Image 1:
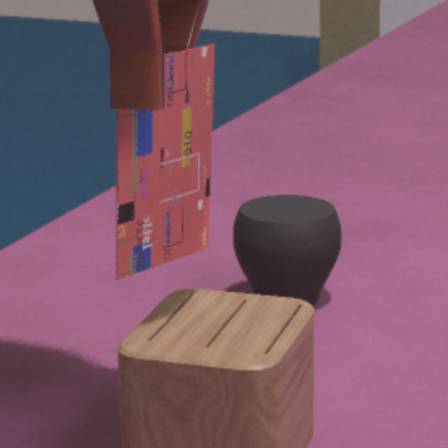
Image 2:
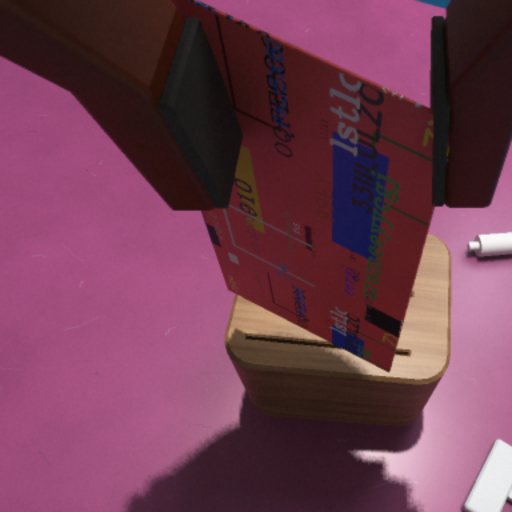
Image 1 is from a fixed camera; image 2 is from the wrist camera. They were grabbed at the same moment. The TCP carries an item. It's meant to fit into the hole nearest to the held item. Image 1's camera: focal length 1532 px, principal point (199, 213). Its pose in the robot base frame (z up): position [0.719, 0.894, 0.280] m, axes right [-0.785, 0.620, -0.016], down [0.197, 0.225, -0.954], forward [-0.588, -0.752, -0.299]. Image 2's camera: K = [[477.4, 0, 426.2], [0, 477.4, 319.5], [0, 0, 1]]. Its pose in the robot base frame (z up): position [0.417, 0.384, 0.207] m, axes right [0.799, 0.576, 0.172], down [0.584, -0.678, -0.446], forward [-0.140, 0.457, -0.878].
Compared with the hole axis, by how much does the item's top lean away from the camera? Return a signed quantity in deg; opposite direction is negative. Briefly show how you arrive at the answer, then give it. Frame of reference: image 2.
Leading end at (308, 330)
50 mm back along its center line: (298, 215)
If it were straight, that would be at (297, 223)
The difference has a component of 8.5 px farther from the camera
At about 3.98 px/mm, that's 8.5 / 3.98 = 2.1 mm
Its top leans asin(2.1 / 50) = 2° that way, so its leading end points closer to the camera
Answer: 2
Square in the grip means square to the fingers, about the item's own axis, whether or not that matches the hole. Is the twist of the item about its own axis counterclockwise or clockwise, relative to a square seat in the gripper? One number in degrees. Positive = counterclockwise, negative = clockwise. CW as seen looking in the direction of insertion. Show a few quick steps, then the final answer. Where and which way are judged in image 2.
Across its leading end, its midline runs from (233, 291) to (385, 369)
Square in the fingers, that would run from (216, 324) to (395, 335)
So it's rolled about 26° clockwise
Answer: -26
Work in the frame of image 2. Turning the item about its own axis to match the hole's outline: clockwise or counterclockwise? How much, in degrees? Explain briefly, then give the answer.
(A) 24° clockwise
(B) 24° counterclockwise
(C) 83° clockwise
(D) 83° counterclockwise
Across its leading end, its midline runs from (233, 291) to (385, 369)
Matched to the hole, that would run from (217, 320) to (395, 339)
So it's rolled about 24° clockwise
Answer: B
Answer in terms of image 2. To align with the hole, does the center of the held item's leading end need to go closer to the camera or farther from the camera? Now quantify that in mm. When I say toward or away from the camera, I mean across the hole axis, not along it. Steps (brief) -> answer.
Image 2: leading end at (308, 330), hole at (329, 345)
Image 1: leading end at (163, 263), hole at (171, 315)
Let g be the gap along the axis, d the offset away from image 2's camera, and s the offset to the right in image 2
s ≈ -6.1 mm
In image 2 it looks 4.6 mm out along the axis: 0.4 g + 0.92 d + 0.04 s = 4.6
In image 1 it looks 21.0 mm out along the axis: 0.93 g - 0.05 d - 0.36 s = 21.0
Solving: g = 20.0 mm, d = -3.4 mm
Answer: 3.4 mm farther
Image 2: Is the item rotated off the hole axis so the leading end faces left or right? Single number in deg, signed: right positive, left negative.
0
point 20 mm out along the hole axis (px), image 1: (169, 268)
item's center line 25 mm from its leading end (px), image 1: (164, 204)
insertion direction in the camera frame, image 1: [0.02, 0.95, 0.30]
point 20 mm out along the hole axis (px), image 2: (328, 318)
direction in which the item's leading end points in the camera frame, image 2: [-0.17, 0.48, 0.86]
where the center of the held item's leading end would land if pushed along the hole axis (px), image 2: (311, 355)
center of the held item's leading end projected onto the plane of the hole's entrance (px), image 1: (164, 310)
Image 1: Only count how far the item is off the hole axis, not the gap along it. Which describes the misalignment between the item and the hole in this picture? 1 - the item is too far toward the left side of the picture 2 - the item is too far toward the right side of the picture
1
